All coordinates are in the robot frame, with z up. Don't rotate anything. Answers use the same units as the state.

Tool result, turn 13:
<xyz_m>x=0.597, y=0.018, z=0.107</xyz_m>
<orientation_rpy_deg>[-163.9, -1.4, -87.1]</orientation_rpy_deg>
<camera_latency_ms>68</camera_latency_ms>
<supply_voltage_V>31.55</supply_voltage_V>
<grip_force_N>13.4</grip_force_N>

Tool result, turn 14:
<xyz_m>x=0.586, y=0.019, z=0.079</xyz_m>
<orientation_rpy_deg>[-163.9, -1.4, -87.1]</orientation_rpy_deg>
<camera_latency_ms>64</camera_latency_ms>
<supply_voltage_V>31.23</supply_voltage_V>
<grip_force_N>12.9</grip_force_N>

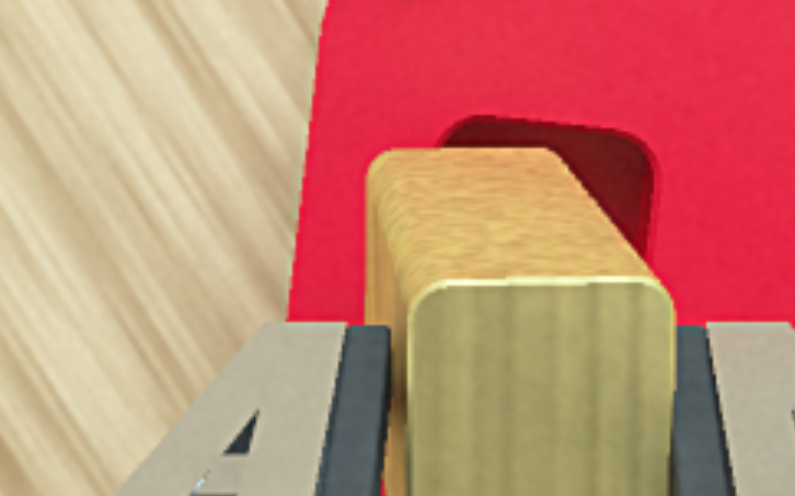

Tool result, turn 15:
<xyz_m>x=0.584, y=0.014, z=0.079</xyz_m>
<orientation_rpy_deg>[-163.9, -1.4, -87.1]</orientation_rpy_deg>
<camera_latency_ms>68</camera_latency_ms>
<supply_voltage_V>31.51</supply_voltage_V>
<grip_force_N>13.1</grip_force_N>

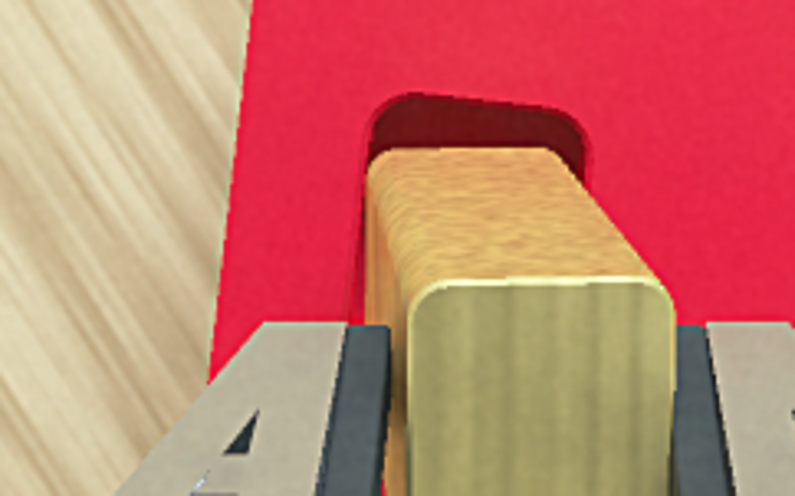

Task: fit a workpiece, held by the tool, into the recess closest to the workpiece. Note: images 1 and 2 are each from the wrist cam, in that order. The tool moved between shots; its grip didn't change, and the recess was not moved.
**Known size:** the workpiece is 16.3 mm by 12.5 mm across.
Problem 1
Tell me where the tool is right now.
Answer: x=0.584, y=0.014, z=0.079
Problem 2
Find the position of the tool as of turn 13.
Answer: x=0.597, y=0.018, z=0.107
